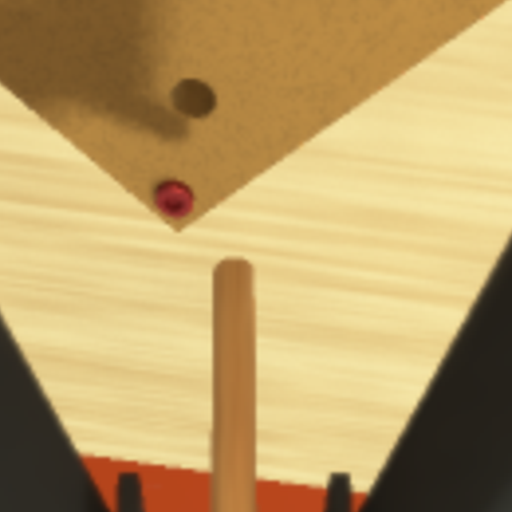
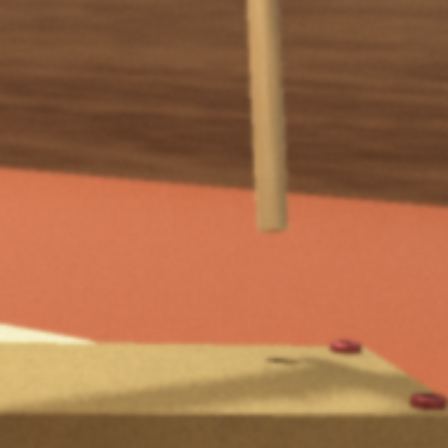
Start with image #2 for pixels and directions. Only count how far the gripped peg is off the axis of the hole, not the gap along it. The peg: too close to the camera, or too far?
Too far

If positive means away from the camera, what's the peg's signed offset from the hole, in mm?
+11.1 mm

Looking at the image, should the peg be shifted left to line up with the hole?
No

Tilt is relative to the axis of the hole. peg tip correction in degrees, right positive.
-6

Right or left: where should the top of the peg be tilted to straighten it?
right

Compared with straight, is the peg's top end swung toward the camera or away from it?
The top end is swung away from the camera.

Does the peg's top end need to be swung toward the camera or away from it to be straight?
The top end needs to be swung toward the camera.
